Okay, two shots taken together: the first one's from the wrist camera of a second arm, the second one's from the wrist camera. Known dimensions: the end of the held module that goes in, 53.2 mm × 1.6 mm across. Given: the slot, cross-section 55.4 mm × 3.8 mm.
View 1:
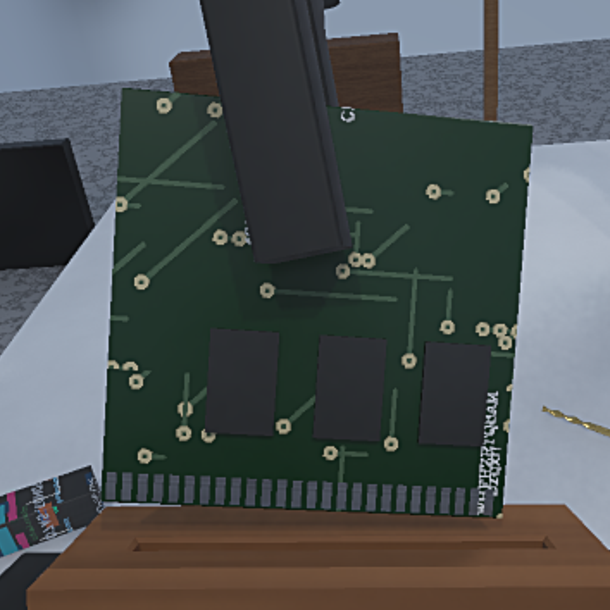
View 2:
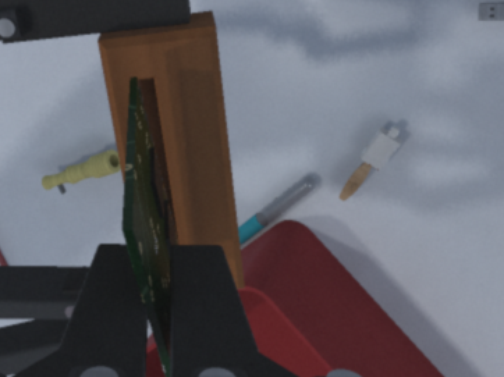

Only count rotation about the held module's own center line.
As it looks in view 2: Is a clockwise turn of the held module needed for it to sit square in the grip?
Yes
